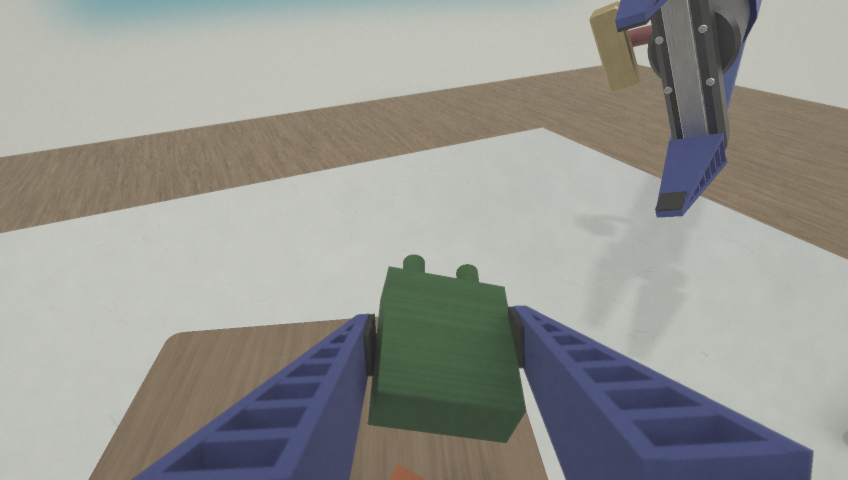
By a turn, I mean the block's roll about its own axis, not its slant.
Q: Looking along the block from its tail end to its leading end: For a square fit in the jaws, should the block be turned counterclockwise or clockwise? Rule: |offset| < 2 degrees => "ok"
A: Counterclockwise
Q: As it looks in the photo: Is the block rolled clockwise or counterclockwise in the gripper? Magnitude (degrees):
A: Clockwise, 16 degrees
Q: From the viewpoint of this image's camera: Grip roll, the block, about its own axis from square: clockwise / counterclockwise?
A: Clockwise
